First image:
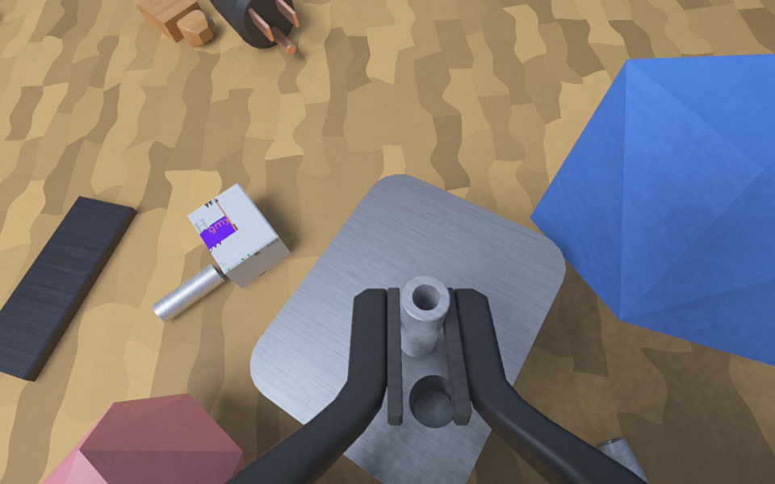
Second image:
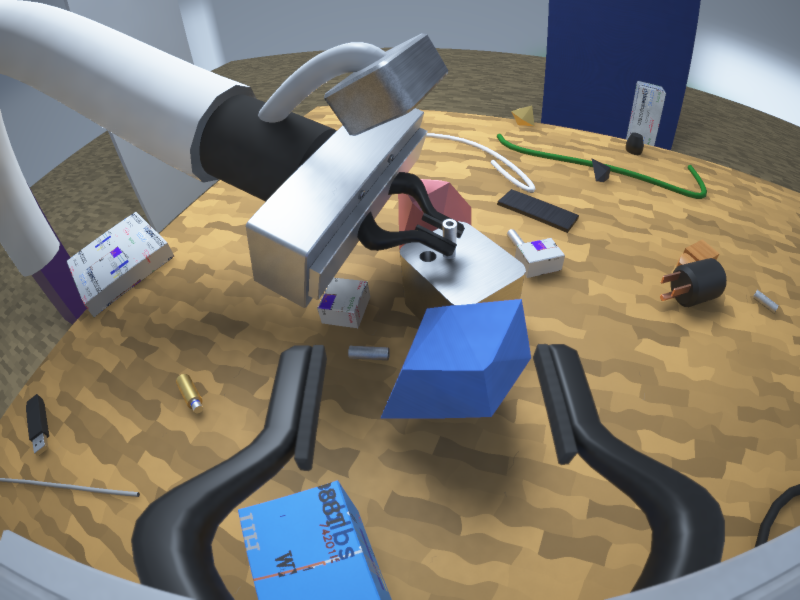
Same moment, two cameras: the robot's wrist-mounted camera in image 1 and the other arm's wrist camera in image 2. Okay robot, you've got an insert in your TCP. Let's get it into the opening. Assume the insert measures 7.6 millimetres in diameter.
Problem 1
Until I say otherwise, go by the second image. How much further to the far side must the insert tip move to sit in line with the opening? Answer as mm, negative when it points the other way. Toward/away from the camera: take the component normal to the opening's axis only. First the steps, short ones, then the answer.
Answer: Lower end at (449,253), opening at (427,256)
Gap along the axis ≈ 3.0 mm
Pushed straight in, it lands at (449,257)
Its miss has a component of 1.8 px to the near side
Scale that way ≈ 1.14 px/mm
Offset = 1.8 / 1.14 = 1.6 mm
So: 1.6

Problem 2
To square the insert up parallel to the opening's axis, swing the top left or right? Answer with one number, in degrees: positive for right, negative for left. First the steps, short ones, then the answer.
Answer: Lower end at (449,253)
20 mm back along its center line: (449,227)
If it were straight, that would be at (449,225)
The difference has a component of 0.4 px right
At about 1.89 px/mm, that's 0.4 / 1.89 = 0.2 mm
Its top leans asin(0.2 / 20) = 1° that way, so its lower end points left
So: -1

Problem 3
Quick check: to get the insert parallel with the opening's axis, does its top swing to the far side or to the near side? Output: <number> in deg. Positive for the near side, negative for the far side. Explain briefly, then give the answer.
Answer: Lower end at (449,253)
20 mm back along its center line: (449,227)
If it were straight, that would be at (449,225)
The difference has a component of 2.5 px to the near side
At about 1.11 px/mm, that's 2.5 / 1.11 = 2.3 mm
Its top leans asin(2.3 / 20) = 7° that way, so its lower end points to the far side
So: -7
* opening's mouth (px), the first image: (433,400)
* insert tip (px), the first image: (416,338)
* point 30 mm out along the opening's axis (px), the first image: (434,379)
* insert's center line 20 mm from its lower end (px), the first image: (424,303)
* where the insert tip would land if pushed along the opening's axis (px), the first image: (417,341)

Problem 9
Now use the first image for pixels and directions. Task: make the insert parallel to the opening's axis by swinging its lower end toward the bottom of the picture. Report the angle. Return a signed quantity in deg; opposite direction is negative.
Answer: -3

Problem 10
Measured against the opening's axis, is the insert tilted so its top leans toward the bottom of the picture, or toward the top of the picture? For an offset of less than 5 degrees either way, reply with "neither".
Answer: neither

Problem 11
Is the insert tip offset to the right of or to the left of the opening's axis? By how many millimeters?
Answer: left, 2.9 mm

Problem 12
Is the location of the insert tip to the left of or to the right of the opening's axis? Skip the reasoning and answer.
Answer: left
